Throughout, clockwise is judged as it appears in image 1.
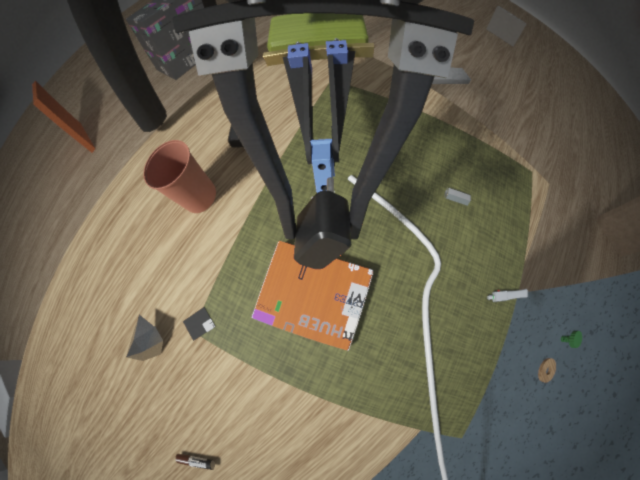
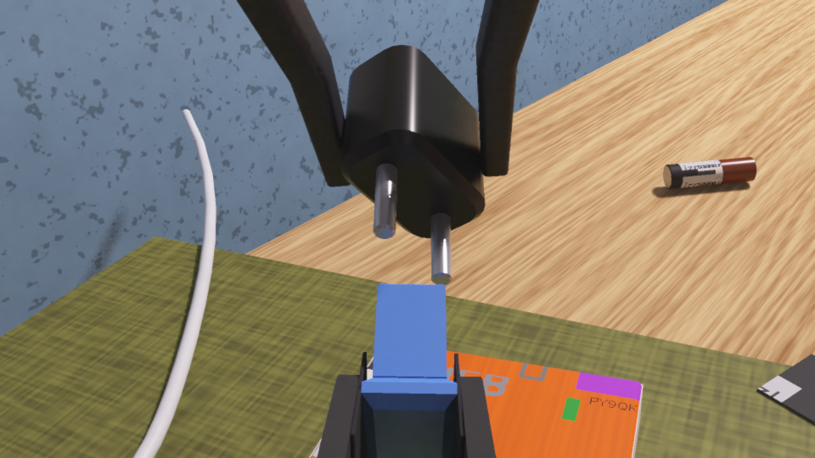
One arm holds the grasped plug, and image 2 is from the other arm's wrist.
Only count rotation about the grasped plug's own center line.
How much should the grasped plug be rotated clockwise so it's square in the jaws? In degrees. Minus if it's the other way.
-31
